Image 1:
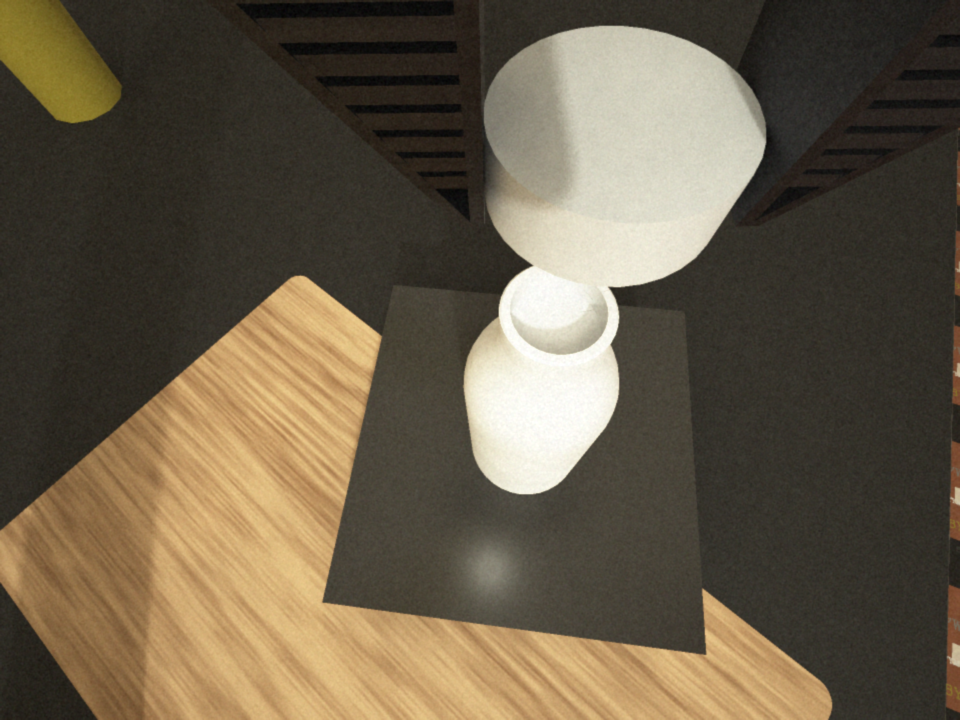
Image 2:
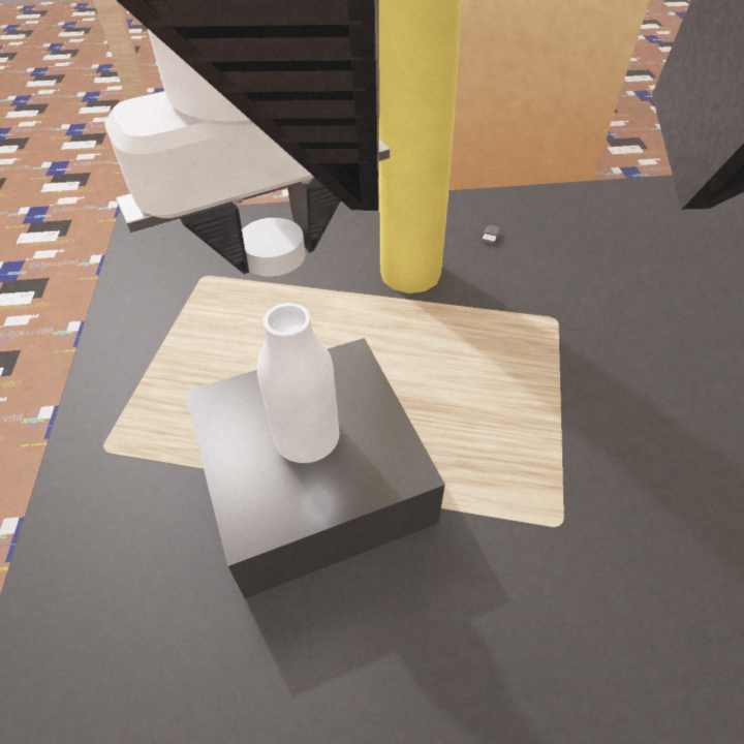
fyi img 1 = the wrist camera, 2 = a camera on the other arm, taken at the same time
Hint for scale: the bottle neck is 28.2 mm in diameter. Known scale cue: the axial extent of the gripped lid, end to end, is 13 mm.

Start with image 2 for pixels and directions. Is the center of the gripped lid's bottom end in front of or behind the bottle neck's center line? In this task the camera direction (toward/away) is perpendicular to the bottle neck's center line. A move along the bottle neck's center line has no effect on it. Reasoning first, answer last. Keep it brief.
Image 2: bottom at (273, 256), bottle neck at (286, 318)
Image 1: bottom at (600, 189), bottle neck at (558, 310)
Let g be the gap along the axis, d the offset away from image 2's camera, and s the offset to the right in image 2
s ≈ -1.3 mm
In image 2 it looks 34.4 mm out along the axis: 0.73 g + 0.69 d = 34.4
In image 1 it looks 18.5 mm out along the axis: 0.51 g - 0.86 d = 18.5
Solving: g = 43.2 mm, d = 4.1 mm
Final answer: behind
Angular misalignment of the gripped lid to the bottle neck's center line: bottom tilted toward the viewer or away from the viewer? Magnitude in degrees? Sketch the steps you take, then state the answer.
If it were straight, the gripped lid would be seen about 53° from end-on
It's seen about 53° from end-on
Its upper end leans 53 - 53 = 0°
Final answer: 0 degrees
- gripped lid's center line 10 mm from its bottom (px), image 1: (616, 132)
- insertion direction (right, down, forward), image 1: [0.02, 0.40, 0.91]
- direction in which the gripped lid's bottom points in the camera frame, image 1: [0.02, 0.40, 0.91]
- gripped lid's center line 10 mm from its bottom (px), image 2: (271, 241)
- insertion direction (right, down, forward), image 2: [0.01, 0.65, 0.76]
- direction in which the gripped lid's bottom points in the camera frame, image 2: [0.01, 0.65, 0.76]
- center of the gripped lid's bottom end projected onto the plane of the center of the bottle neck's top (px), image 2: (283, 314)
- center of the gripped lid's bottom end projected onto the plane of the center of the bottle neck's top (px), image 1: (560, 327)
